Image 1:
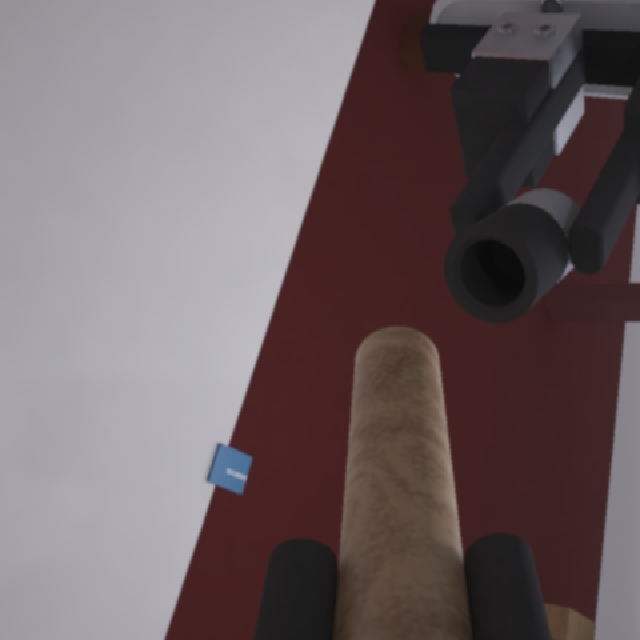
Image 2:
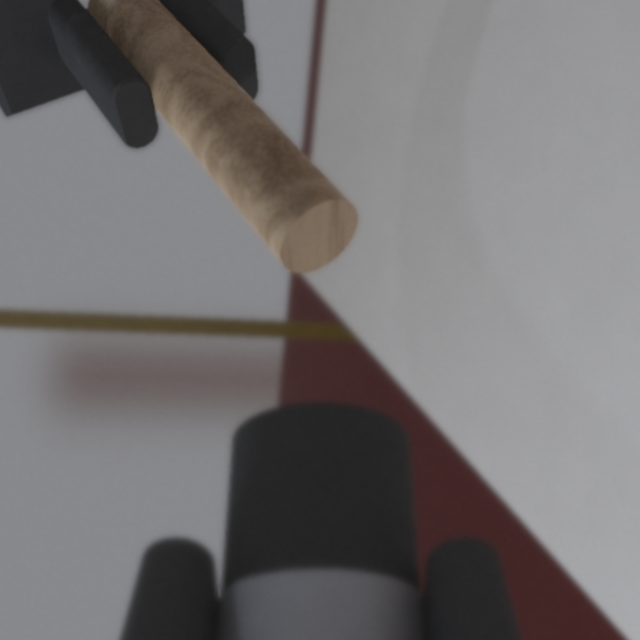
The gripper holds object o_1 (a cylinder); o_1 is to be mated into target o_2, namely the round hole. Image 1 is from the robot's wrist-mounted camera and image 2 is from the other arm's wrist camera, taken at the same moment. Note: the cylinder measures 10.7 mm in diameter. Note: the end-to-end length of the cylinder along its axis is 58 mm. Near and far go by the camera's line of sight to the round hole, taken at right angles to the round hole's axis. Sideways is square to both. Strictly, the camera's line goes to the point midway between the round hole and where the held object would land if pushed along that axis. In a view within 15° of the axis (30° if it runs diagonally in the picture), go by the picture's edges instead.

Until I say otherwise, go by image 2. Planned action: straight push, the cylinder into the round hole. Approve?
No. Swing the cylinder's tail end 32° right and 2° toward the camera, pivoting on its tip. Move the cylinder 2 mm toward the camera. Then guide it straight in.
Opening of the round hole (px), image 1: (489, 275)
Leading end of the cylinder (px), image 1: (397, 363)
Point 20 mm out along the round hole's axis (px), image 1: (425, 324)
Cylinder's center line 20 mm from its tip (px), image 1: (399, 465)
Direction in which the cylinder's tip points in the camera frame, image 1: [-0.03, -0.50, 0.86]
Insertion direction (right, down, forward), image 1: [0.51, -0.41, 0.76]
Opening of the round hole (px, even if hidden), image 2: (320, 445)
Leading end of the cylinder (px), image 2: (320, 237)
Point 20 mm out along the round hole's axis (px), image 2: (320, 274)
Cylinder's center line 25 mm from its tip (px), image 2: (219, 122)
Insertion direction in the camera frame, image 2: [0.00, 0.82, -0.57]
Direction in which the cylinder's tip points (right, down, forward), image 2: [0.54, 0.67, -0.51]
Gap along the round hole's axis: 27 mm
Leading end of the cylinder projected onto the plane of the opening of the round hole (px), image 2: (320, 456)
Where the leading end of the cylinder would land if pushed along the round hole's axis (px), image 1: (488, 289)
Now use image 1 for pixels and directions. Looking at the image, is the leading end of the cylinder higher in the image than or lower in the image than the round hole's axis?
Lower
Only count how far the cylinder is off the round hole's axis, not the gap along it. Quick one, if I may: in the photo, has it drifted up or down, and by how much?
Down, 2 mm
